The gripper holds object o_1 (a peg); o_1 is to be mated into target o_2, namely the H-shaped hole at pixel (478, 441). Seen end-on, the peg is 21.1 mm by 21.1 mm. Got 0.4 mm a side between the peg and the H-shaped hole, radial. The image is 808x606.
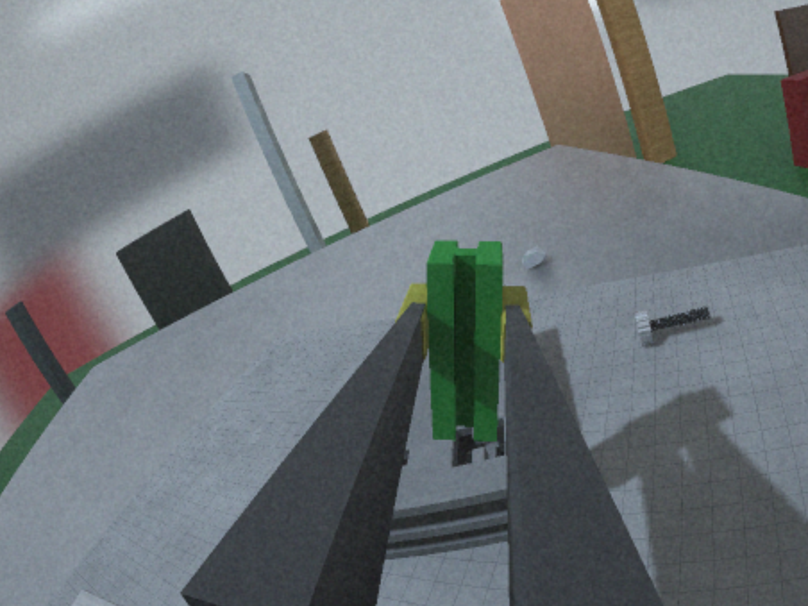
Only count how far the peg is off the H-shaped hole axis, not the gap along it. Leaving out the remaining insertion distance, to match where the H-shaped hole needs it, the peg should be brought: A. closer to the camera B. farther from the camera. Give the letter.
B

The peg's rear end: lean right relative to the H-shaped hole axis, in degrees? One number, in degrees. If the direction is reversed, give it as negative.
21

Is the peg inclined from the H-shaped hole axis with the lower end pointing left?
Yes
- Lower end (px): [466, 422]
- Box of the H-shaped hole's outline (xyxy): [451, 416, 504, 466]
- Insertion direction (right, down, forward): [0.34, 0.86, 0.38]
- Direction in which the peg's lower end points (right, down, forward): [-0.02, 0.94, 0.33]
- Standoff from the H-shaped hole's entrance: 25.3 mm
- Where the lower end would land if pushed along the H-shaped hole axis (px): [490, 467]
